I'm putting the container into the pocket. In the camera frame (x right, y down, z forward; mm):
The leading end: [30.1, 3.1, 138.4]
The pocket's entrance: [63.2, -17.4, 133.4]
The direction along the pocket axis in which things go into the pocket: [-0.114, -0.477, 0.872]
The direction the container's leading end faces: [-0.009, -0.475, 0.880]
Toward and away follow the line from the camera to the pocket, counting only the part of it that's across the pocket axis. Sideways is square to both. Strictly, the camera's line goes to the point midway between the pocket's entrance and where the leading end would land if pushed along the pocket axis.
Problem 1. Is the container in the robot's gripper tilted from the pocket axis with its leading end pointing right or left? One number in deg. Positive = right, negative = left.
4.0
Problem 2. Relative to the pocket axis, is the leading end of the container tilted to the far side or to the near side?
Far side
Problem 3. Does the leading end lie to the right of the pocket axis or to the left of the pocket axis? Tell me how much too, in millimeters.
Left, 37.9 mm
